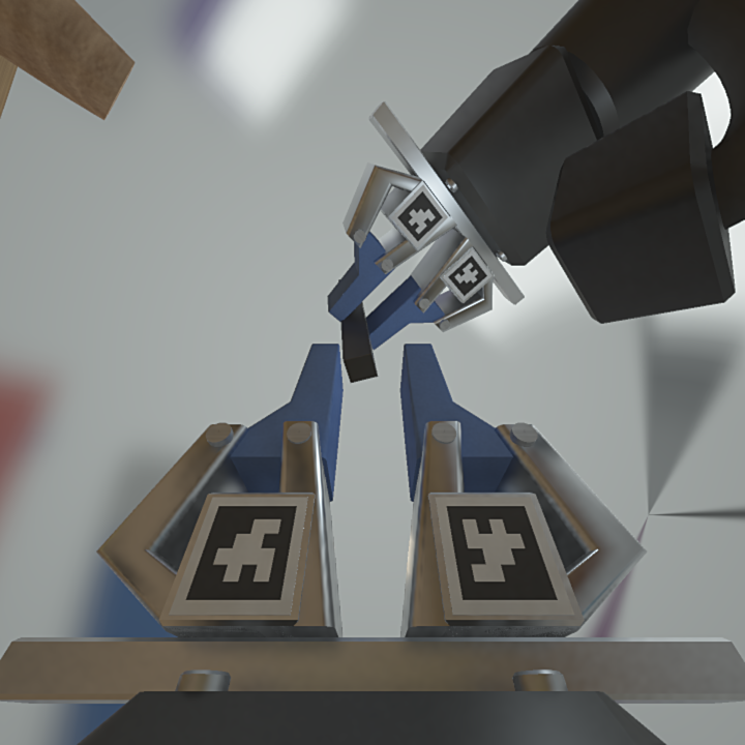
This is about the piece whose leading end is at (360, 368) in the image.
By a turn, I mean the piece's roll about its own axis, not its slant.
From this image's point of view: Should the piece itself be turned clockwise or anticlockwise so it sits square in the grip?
anticlockwise

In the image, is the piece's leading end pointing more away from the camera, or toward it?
toward

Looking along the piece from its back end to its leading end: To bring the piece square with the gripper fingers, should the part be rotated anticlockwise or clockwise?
clockwise
